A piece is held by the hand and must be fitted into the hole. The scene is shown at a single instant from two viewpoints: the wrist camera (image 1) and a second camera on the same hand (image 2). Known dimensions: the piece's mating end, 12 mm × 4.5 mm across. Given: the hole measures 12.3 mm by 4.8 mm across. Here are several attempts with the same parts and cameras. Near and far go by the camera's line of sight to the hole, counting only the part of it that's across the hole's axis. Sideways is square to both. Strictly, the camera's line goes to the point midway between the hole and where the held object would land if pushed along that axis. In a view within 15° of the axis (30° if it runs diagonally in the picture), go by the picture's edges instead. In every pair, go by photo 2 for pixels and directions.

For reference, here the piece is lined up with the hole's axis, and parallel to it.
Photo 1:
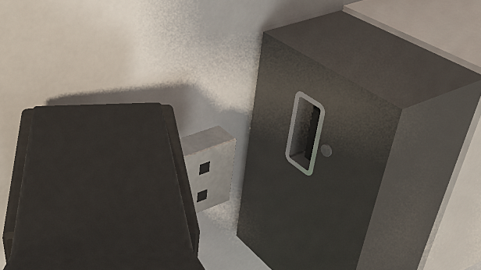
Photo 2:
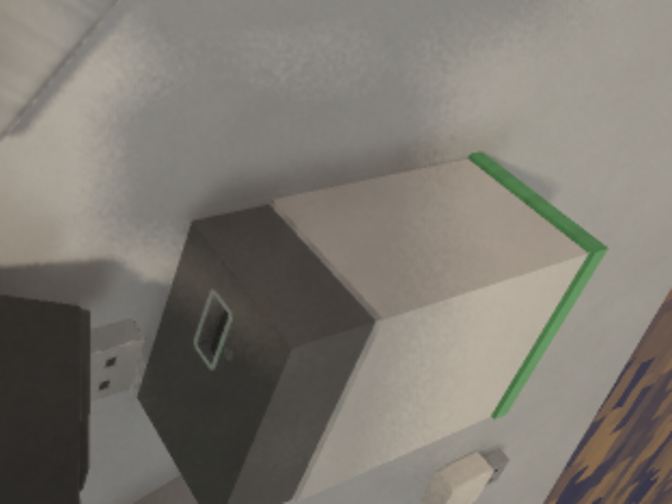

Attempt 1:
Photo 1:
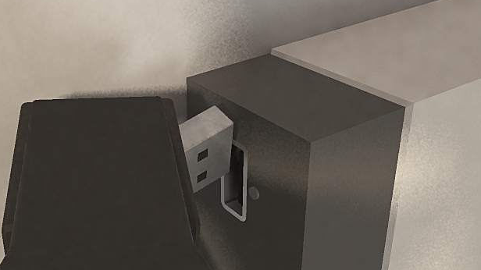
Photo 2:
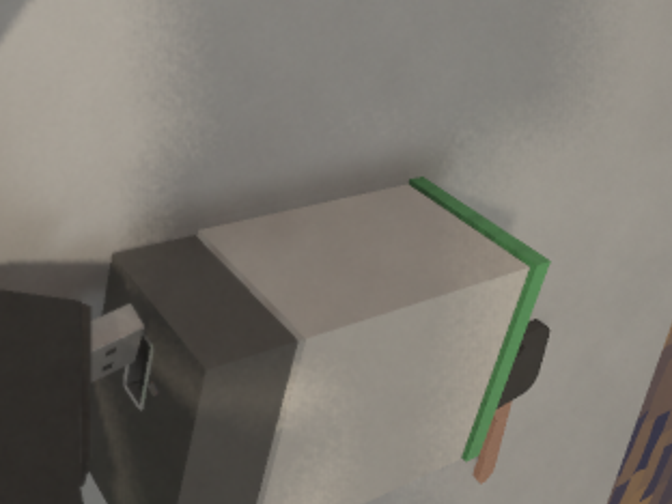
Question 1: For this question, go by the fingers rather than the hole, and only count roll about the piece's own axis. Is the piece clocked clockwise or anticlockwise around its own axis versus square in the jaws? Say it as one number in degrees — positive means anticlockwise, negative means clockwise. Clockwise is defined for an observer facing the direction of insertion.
-11
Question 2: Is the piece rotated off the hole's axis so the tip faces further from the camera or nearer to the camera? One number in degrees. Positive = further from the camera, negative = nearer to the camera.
-9

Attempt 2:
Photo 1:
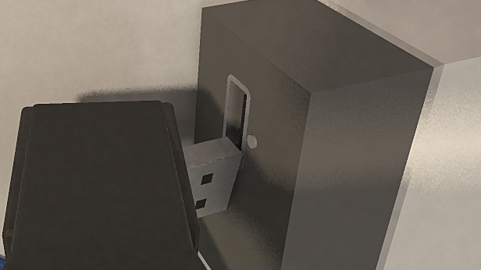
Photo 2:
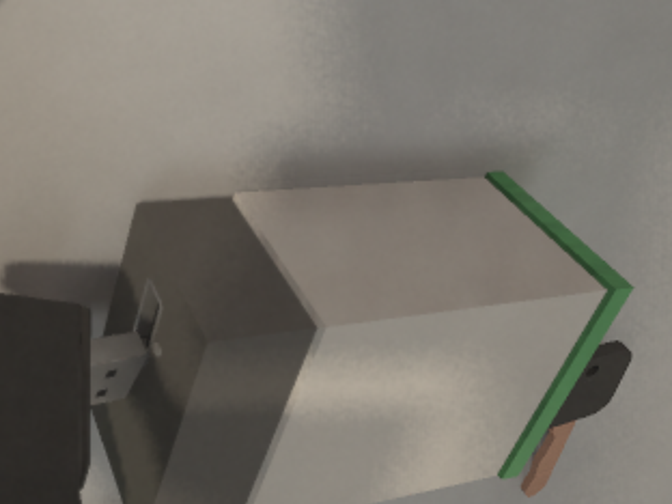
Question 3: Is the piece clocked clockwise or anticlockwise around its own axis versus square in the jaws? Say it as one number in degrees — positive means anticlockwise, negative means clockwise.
-7
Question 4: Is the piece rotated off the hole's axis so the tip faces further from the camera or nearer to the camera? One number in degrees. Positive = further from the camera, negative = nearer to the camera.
7
